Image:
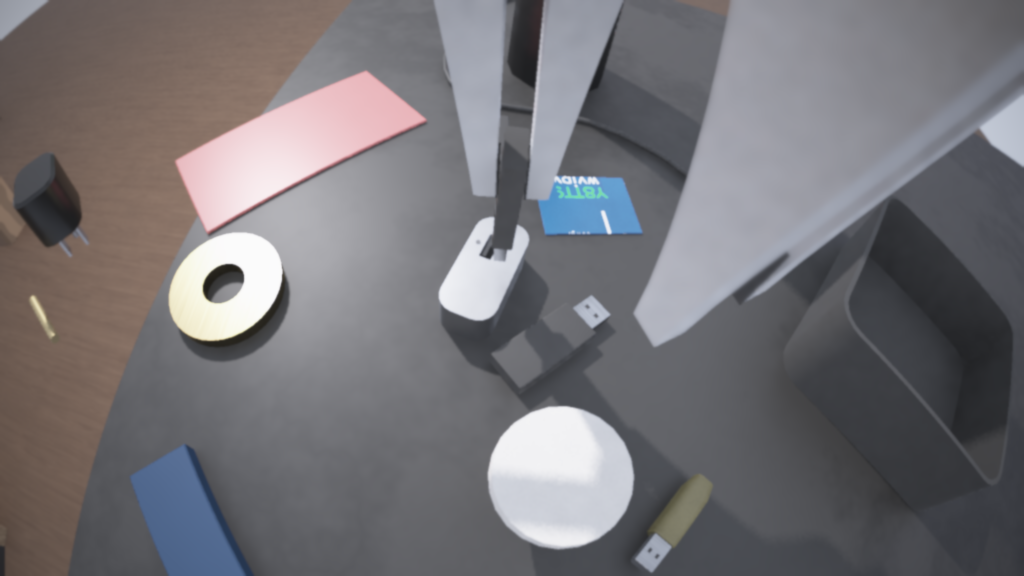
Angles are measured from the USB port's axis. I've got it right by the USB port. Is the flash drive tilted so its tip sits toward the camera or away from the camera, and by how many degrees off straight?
Tip away from the camera, 4°

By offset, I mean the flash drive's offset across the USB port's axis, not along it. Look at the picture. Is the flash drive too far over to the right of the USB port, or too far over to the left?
right

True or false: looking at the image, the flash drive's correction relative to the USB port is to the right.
False

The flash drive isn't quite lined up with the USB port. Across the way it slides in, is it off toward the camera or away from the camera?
toward

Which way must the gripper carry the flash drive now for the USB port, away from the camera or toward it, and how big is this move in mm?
Away from the camera, 10.3 mm.

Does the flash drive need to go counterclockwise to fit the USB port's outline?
No
